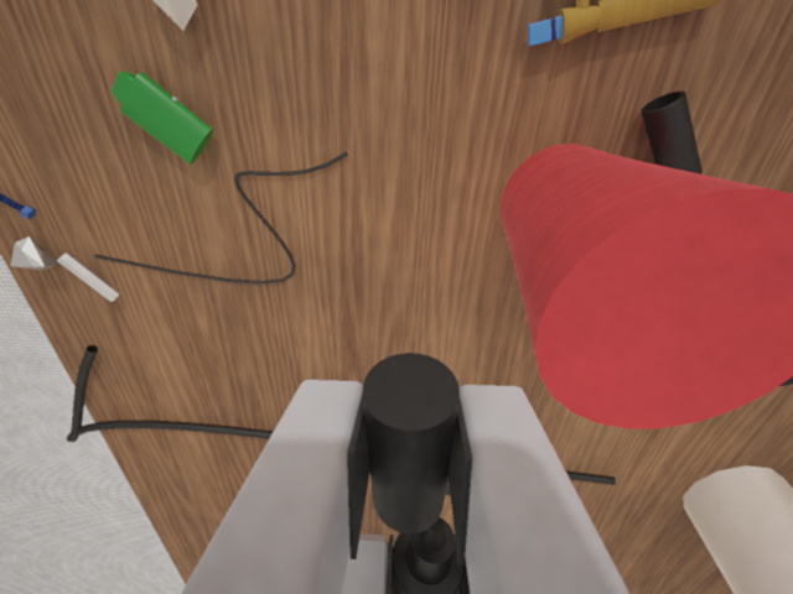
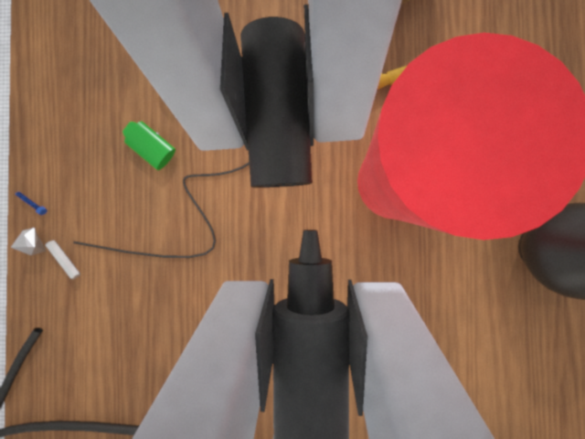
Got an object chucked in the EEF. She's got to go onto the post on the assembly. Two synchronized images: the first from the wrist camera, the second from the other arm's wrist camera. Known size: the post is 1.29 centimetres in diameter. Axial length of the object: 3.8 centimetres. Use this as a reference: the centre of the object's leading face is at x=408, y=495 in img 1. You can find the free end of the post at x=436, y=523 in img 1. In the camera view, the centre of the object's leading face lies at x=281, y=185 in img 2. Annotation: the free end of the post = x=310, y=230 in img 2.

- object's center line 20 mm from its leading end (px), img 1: x=409, y=447
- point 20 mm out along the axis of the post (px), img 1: x=445, y=481
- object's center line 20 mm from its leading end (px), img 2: x=277, y=109
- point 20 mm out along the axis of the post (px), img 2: x=310, y=154
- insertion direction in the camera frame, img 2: [0.01, 1.00, 0.04]
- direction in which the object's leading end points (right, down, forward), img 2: [0.06, 1.00, 0.07]
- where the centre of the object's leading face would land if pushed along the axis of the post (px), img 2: x=282, y=230
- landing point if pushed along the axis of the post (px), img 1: x=405, y=519
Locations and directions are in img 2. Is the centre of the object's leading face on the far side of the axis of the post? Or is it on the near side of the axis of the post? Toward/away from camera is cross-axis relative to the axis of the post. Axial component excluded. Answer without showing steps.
far side
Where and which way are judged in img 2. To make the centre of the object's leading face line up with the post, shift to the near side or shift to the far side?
near side
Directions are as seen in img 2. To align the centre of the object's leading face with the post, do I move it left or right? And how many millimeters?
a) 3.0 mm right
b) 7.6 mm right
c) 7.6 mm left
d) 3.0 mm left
b
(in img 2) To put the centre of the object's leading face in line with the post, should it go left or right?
right
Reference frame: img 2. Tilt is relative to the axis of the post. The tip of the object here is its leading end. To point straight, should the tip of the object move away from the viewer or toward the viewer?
toward
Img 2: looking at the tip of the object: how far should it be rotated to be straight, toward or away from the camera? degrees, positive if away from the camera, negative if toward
-1.6°
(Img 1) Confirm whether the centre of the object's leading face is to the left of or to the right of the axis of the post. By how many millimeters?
left, 7.6 mm
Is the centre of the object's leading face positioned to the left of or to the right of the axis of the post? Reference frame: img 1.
left
